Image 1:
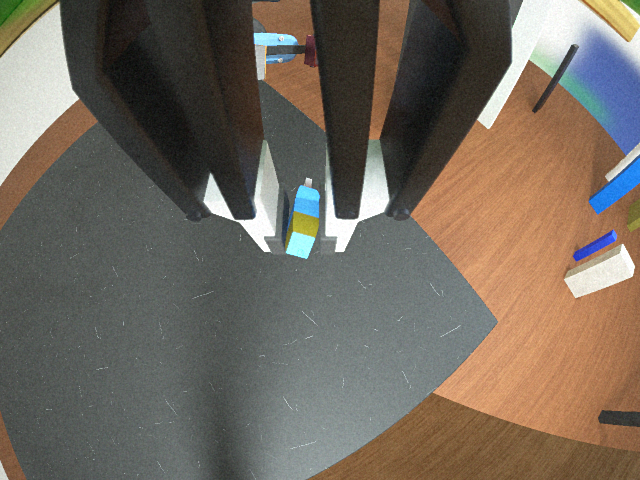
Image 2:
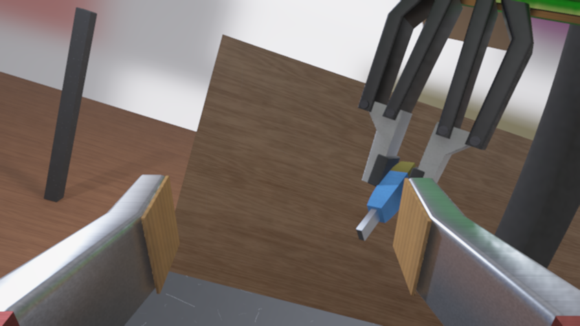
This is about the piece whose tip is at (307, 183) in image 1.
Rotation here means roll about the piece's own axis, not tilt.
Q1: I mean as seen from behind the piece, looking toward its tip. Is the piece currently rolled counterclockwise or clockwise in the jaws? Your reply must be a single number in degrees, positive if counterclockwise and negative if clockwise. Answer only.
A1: -19
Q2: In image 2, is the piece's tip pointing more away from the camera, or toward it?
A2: toward
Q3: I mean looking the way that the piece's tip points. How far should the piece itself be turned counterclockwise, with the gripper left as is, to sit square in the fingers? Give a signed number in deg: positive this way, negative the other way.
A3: 19
